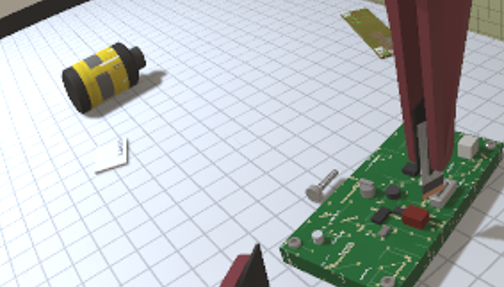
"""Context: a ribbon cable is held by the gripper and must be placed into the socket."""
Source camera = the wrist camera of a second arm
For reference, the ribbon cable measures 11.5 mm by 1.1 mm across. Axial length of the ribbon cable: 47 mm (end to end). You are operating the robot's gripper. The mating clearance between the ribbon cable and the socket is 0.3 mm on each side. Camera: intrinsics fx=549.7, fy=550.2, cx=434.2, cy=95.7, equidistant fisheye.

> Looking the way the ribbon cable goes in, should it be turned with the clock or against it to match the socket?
Against it
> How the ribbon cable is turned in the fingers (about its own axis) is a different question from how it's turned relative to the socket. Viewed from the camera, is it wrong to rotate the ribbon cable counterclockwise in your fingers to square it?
No
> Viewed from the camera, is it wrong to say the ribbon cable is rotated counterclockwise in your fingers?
Yes
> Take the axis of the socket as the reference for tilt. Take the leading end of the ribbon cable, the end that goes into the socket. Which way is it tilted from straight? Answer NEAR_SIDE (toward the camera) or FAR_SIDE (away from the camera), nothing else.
FAR_SIDE
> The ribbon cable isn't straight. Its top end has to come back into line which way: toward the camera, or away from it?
away
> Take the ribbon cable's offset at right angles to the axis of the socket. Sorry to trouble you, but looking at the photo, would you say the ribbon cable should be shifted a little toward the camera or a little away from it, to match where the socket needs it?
away
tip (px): (433,193)
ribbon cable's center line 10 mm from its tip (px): (432,179)
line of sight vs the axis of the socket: 50°
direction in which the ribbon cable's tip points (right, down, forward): [0.04, 0.77, 0.64]
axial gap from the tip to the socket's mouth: 7 mm
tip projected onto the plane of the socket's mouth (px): (434,205)
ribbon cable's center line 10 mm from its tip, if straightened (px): (432,177)
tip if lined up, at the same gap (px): (442,177)
